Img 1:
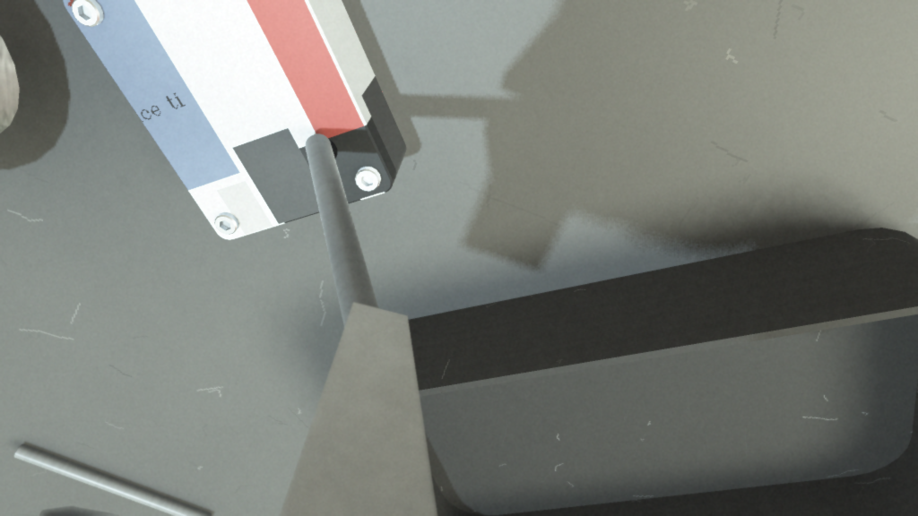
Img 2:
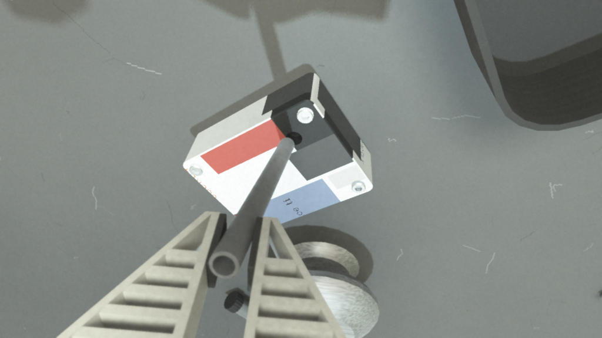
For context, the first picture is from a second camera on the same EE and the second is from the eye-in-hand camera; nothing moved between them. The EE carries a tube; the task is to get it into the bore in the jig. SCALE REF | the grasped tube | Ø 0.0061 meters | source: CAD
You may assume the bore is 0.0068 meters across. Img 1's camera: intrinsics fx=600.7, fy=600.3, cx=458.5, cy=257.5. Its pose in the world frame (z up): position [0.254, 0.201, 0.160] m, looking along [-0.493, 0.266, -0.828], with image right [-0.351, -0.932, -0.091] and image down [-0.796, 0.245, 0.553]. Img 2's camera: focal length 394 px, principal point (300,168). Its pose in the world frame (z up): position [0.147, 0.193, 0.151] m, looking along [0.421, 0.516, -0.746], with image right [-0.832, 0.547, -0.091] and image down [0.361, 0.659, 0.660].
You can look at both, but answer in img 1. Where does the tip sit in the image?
(317,145)
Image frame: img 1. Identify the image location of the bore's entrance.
(324,150)
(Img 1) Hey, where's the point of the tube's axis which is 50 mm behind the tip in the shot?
(348,266)
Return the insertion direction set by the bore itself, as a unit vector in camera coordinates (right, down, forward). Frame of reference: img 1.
[0.09, -0.55, 0.83]
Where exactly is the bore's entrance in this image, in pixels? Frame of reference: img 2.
(294,138)
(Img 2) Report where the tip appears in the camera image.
(287,144)
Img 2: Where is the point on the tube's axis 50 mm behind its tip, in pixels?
(262,191)
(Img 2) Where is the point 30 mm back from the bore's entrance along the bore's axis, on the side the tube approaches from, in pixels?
(285,189)
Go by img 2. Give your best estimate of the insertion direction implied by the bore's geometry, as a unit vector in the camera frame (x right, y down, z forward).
[0.09, -0.66, 0.75]
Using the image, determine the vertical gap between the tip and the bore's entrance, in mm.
3 mm
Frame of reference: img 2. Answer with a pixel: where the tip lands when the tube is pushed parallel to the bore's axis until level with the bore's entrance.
(287,140)
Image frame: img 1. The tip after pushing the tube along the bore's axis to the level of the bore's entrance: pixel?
(321,140)
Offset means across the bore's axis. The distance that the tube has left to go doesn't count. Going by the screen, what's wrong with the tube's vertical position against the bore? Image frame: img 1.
It's high
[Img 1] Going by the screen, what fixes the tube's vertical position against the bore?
Bring it lower
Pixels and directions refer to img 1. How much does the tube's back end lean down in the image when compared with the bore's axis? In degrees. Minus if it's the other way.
4
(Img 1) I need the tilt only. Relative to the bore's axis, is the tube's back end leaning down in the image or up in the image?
Down
